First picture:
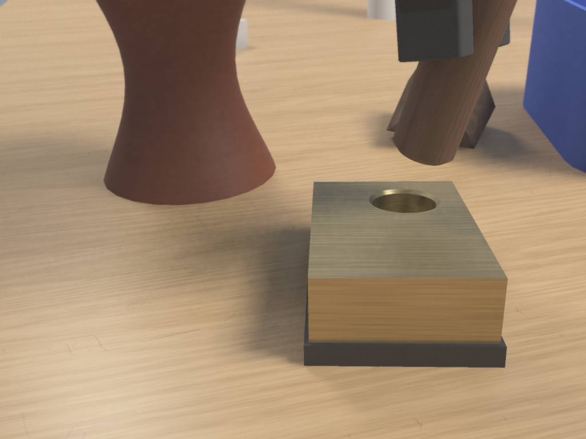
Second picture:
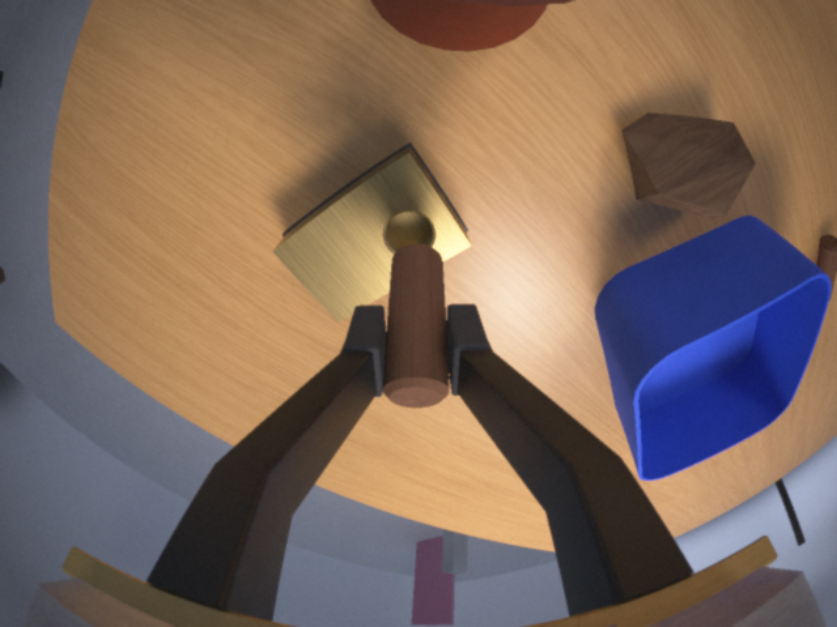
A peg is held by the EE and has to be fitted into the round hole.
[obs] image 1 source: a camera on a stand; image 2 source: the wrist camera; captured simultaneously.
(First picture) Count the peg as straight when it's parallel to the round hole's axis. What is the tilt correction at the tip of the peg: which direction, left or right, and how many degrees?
Right, 16°
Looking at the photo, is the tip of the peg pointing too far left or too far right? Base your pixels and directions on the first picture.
It's pointing too far left.
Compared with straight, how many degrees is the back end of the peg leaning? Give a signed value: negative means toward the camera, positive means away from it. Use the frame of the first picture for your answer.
-9°
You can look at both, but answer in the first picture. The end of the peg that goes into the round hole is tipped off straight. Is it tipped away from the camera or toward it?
away
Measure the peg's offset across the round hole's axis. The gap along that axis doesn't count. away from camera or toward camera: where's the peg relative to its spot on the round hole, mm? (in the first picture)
away from camera, 1.4 mm
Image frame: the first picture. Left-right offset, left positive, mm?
-4.5 mm
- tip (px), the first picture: [421, 152]
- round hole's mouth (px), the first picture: [404, 200]
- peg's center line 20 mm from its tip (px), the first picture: [443, 92]
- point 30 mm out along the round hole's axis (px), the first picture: [408, 105]
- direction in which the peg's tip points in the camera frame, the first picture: [-0.22, 0.82, 0.53]
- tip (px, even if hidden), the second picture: [417, 259]
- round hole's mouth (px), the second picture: [409, 235]
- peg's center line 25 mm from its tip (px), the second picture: [416, 311]
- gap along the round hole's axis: 15.2 mm
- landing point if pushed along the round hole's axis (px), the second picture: [417, 242]
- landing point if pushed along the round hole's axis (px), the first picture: [419, 199]
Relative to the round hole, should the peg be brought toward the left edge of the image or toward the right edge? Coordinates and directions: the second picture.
It should be brought toward the left edge.
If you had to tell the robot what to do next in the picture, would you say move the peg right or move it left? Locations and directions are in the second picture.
I'd say move it left.
